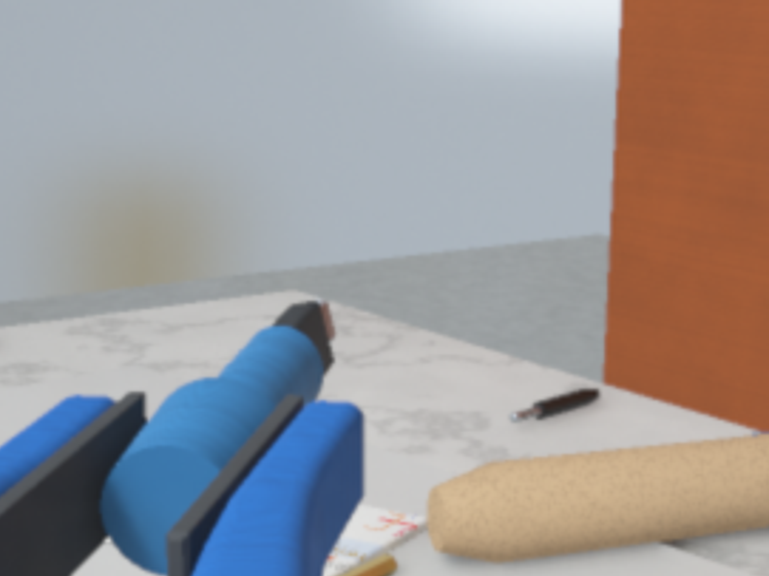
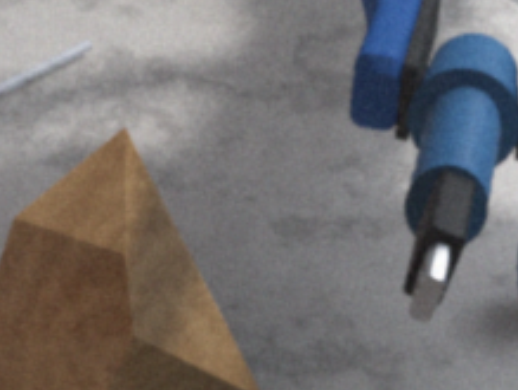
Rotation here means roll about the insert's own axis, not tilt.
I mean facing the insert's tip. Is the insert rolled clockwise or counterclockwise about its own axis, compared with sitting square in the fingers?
Clockwise
